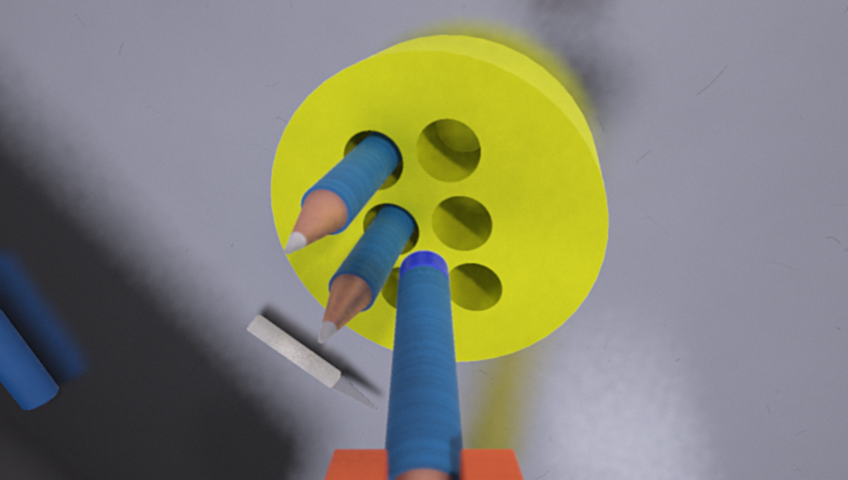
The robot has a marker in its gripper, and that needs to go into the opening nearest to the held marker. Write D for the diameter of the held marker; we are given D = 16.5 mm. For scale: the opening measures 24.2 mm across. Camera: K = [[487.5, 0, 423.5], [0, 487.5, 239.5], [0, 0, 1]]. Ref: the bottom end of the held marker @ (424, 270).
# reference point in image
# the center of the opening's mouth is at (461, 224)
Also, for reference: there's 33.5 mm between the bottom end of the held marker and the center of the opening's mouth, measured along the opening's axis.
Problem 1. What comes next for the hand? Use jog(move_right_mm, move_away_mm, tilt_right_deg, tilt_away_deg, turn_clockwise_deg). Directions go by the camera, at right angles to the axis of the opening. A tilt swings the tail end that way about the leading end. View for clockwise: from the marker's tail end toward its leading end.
jog(6.4, -3.6, -12, 5, 0)
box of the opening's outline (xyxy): [431, 195, 492, 251]
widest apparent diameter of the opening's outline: 62 px
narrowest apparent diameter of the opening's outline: 54 px
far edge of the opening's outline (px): (451, 248)
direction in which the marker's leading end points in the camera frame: [0.00, -0.47, 0.88]
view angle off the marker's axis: 31.8°
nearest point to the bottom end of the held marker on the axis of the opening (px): (445, 268)
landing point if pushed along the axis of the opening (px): (443, 225)
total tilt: 13.3°
